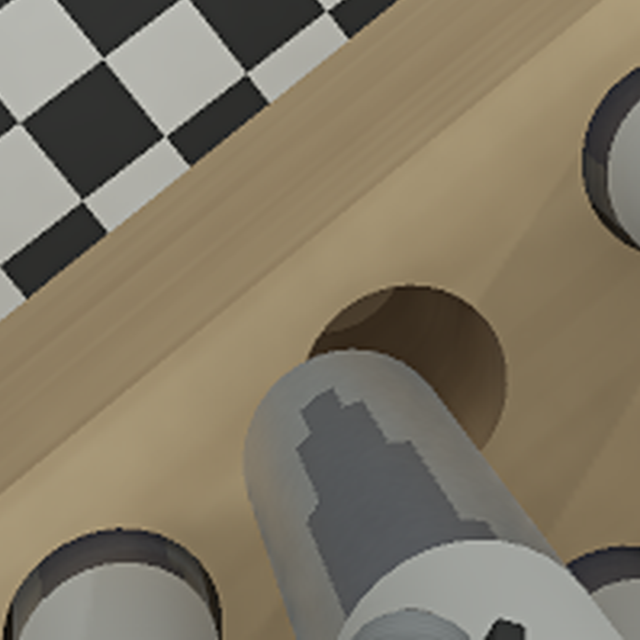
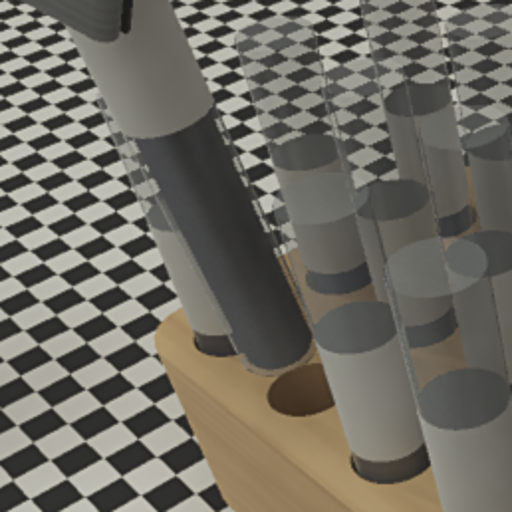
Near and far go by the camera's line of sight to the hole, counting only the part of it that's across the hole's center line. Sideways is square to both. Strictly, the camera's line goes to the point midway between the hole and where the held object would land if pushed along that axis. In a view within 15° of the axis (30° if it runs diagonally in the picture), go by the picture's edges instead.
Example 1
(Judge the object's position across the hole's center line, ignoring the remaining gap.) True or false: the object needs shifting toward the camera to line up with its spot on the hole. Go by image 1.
False
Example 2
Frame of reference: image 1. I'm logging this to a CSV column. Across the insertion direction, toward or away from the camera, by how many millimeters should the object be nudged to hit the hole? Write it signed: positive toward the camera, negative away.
-3.6
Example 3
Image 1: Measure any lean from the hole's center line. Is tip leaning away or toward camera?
away
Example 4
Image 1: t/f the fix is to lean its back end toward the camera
false
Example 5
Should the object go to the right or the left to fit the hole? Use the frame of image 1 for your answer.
It should go to the right.
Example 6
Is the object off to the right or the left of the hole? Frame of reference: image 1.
It's off to the left.
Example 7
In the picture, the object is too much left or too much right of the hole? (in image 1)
Too much left
